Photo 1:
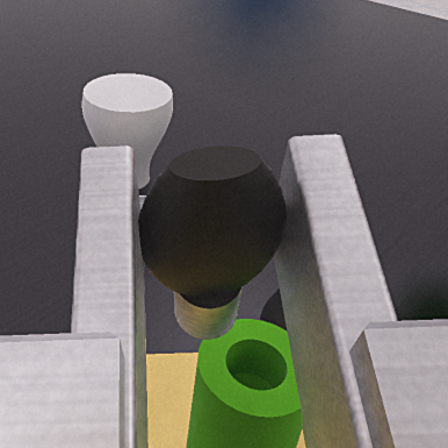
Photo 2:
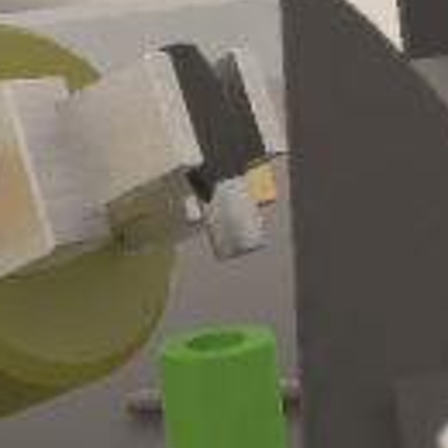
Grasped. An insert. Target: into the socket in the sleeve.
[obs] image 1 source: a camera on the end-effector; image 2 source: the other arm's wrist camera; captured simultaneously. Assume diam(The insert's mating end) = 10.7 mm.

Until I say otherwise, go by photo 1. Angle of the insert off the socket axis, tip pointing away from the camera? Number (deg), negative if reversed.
+21
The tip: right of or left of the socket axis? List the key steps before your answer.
Tip at (205, 310), socket at (256, 363)
Gap along the axis ≈ 13.6 mm
Pushed straight in, it lands at (198, 362)
Its miss has a component of 57.0 px left
Scale that way ≈ 5.57 px/mm
Offset = 57.0 / 5.57 = 10.2 mm
Final answer: left
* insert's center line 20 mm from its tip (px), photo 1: (209, 253)
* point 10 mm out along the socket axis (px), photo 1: (264, 326)
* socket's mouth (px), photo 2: (215, 341)
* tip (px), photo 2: (243, 252)
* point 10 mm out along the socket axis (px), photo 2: (209, 286)
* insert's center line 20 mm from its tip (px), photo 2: (210, 151)
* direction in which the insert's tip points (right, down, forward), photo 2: [0.32, 0.90, -0.30]
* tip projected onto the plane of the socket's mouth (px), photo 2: (251, 325)
